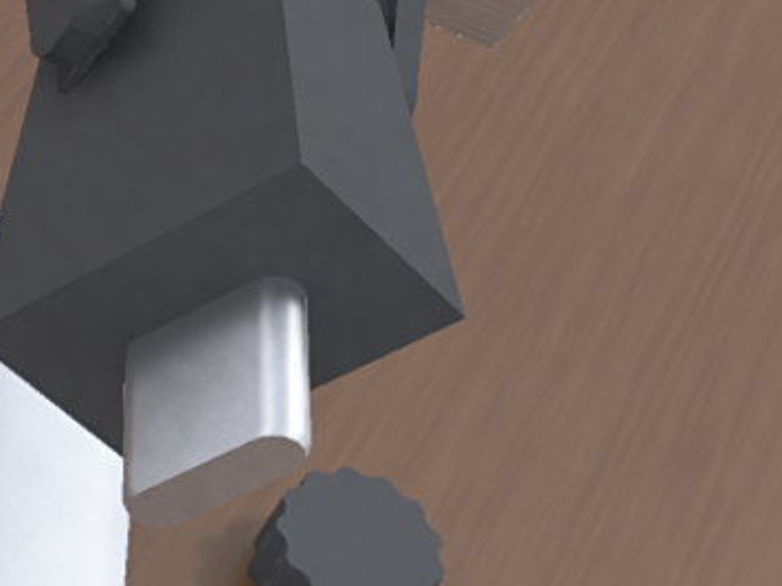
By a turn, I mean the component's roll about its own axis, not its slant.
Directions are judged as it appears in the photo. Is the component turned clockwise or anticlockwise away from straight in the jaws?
Clockwise

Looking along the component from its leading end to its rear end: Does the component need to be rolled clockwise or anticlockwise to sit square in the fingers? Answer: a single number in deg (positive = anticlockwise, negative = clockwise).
24

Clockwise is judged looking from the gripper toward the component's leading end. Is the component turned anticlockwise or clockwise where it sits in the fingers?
Anticlockwise

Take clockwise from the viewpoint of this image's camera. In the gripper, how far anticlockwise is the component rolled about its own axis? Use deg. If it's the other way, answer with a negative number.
-24
